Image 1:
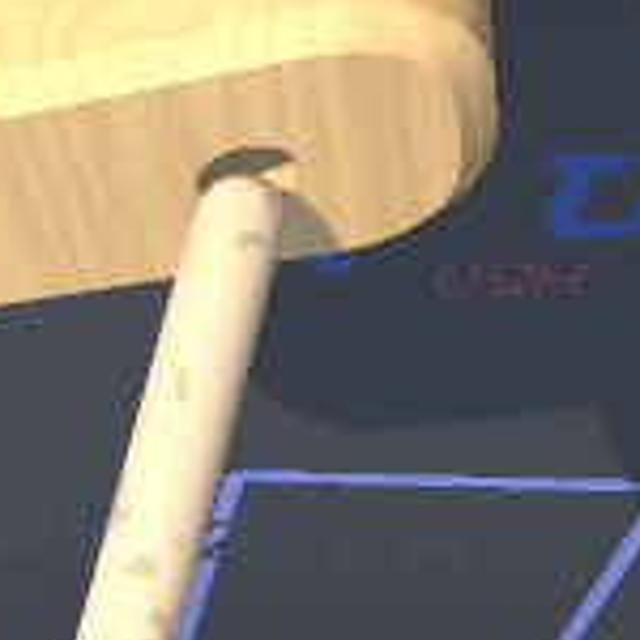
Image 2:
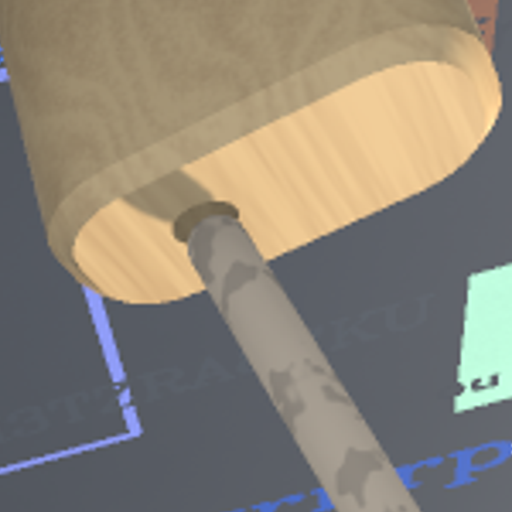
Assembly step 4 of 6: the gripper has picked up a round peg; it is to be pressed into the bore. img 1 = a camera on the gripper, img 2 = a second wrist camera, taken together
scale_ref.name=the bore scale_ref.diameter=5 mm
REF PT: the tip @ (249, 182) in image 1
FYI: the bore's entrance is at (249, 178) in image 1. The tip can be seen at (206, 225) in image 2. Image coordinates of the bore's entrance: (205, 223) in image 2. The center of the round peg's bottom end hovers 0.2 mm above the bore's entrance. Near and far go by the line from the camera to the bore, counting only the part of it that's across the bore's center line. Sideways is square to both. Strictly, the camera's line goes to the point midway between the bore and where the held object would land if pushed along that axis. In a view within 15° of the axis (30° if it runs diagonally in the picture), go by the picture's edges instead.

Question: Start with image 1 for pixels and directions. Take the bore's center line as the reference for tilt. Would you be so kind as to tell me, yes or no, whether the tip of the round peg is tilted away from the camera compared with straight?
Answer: No

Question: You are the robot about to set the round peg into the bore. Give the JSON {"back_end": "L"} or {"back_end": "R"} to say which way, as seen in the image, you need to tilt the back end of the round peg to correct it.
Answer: {"back_end": "R"}

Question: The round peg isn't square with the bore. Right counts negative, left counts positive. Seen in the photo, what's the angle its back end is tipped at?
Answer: 12°

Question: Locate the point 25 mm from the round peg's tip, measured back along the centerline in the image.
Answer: (134, 611)

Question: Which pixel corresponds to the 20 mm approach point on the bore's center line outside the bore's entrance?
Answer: (249, 508)

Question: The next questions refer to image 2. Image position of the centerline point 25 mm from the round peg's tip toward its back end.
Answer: (363, 487)

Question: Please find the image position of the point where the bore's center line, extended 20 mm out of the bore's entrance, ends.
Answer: (274, 460)

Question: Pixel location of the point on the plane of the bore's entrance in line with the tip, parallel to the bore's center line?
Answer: (205, 222)

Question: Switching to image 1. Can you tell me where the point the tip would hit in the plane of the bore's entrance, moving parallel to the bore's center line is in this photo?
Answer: (249, 178)

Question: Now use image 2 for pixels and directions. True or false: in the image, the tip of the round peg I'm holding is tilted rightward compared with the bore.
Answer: False

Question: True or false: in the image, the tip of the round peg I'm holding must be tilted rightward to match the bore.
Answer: True
